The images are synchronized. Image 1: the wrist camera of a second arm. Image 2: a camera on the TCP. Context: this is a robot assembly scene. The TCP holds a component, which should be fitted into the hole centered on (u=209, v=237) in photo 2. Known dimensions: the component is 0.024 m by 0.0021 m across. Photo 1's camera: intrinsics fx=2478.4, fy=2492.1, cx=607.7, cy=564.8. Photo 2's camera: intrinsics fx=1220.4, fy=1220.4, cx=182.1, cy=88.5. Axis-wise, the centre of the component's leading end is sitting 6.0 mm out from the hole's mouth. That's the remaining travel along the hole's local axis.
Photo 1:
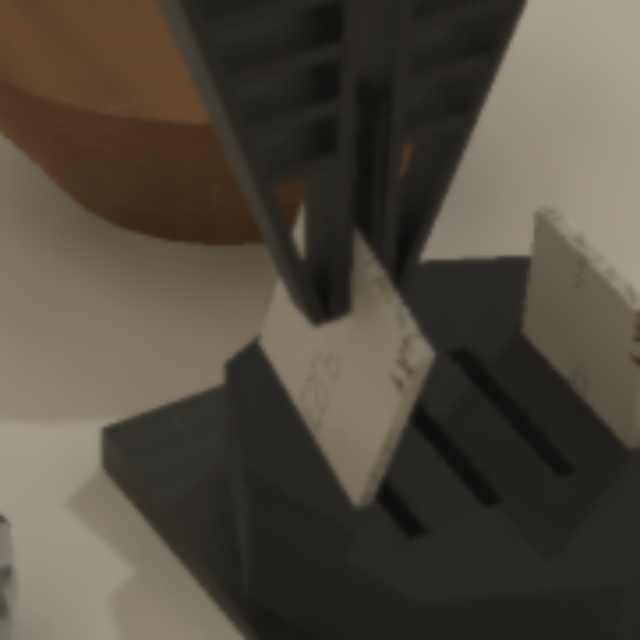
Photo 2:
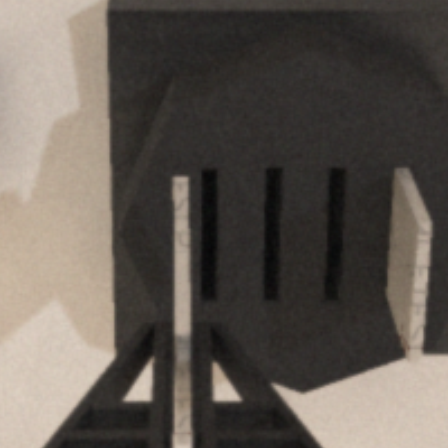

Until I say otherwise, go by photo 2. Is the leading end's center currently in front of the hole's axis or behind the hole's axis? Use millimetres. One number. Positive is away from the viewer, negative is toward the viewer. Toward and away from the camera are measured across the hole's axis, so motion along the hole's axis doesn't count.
-4.1
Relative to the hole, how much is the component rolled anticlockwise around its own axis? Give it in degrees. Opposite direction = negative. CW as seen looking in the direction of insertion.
0
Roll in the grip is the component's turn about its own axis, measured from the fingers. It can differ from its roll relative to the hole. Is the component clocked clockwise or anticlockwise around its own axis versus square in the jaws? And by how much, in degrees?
0°
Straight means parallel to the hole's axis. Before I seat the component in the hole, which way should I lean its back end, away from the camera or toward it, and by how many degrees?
Toward the camera, by 17 degrees.
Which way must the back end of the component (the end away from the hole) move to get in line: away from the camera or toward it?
Toward it
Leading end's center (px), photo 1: [314, 422]
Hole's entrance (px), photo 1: [364, 467]
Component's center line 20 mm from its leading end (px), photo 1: [348, 328]
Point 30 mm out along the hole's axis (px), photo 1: [377, 271]
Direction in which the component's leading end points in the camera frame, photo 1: [-0.29, 0.46, 0.84]
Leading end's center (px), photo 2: [180, 231]
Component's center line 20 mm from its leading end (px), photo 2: [182, 326]
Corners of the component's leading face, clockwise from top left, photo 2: [174, 175], [187, 175], [187, 283], [174, 284]
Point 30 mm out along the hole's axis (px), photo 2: [213, 333]
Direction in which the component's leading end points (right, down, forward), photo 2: [-0.01, -0.61, 0.79]
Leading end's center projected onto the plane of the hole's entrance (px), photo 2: [180, 215]
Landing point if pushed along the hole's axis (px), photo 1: [312, 458]
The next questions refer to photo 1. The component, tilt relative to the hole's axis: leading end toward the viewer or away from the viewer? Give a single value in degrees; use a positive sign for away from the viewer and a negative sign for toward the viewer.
14
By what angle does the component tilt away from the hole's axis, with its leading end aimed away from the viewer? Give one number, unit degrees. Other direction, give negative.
14
